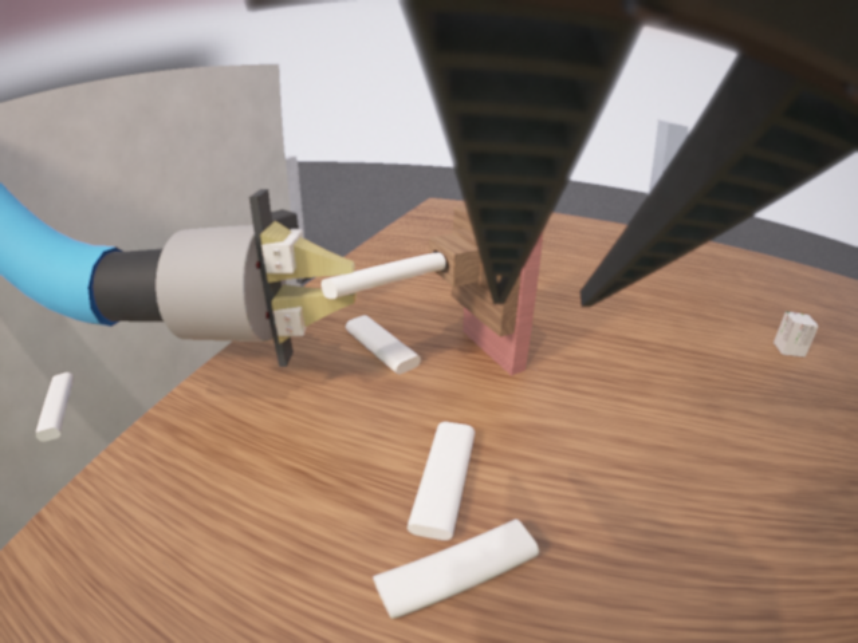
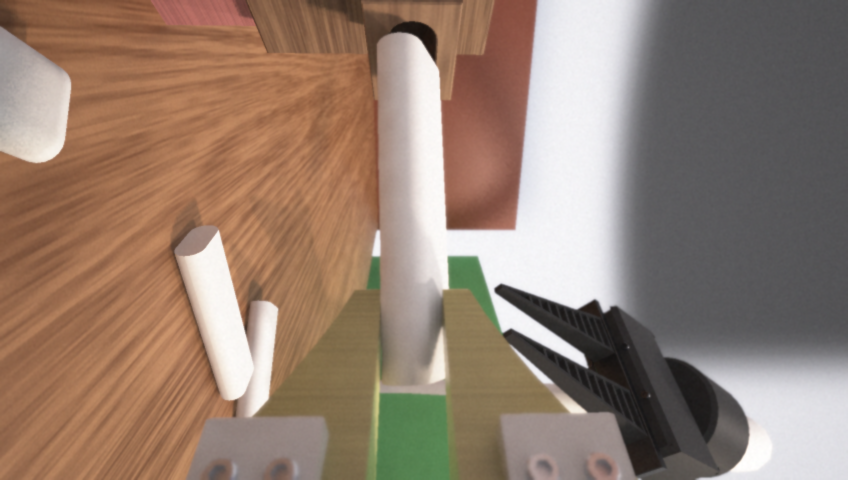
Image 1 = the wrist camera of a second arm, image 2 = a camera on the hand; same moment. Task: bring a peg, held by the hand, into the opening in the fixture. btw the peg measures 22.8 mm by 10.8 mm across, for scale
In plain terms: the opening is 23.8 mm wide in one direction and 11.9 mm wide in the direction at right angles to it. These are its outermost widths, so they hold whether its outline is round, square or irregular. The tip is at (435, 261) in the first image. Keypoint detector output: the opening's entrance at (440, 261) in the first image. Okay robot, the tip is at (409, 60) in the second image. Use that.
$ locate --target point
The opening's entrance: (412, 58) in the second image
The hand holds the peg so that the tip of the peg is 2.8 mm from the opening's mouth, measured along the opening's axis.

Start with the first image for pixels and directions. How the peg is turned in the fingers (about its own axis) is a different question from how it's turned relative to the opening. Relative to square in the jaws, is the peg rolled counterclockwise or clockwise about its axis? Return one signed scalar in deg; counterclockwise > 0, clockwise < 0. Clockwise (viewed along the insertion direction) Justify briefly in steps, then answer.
Across its tip, its midline runs from (433, 254) to (436, 269)
Square in the fingers, that would run from (435, 254) to (434, 269)
So it's rolled about 22° counterclockwise
Final answer: 22
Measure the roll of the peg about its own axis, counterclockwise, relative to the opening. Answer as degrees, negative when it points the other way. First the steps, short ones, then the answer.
Across its tip, its midline runs from (433, 254) to (436, 269)
Matched to the opening, that would run from (435, 254) to (434, 269)
So it's rolled about 22° counterclockwise
Final answer: 22
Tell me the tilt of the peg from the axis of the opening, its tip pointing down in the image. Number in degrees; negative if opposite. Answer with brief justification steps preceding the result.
Tip at (435, 261)
50 mm back along its center line: (368, 278)
If it were straight, that would be at (363, 276)
The difference has a component of 3.2 px down in the image
At about 1.63 px/mm, that's 3.2 / 1.63 = 2.0 mm
Its back end leans asin(2.0 / 50) = 2° that way, so its tip points up in the image
Final answer: -2
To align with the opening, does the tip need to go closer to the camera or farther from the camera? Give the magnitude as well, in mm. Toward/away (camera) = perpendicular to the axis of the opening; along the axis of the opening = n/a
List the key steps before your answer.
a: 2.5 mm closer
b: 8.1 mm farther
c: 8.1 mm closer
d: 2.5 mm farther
The first image: tip at (435, 261), opening at (440, 261)
The second image: tip at (409, 60), opening at (412, 58)
Let g be the gap along the axis, d the offset away from the first image's camera, and s the offset downward in the first image
s ≈ -0.4 mm
In the first image it looks 3.6 mm out along the axis: 0.9 g + 0.44 d = 3.6
In the second image it looks 0.5 mm out along the axis: 0.75 g - 0.6 d + 0.28 s = 0.5
Solving: g = 2.8 mm, d = 2.5 mm
Final answer: a
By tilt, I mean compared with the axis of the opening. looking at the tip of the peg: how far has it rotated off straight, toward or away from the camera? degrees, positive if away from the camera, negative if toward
+8°
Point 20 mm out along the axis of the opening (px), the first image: (413, 266)
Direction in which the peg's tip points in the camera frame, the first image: [0.82, -0.27, 0.51]
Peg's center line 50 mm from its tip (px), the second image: (415, 259)
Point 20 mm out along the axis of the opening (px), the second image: (412, 126)
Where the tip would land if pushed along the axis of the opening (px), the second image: (409, 51)
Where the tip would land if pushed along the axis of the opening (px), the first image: (438, 261)
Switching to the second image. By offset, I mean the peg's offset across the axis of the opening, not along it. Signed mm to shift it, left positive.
-0.7 mm
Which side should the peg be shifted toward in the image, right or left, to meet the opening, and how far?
Right, 0.7 mm
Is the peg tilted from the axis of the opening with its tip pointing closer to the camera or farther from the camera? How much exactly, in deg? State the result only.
Closer, 8°
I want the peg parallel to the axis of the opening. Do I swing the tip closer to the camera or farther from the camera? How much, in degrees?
Farther, 8°
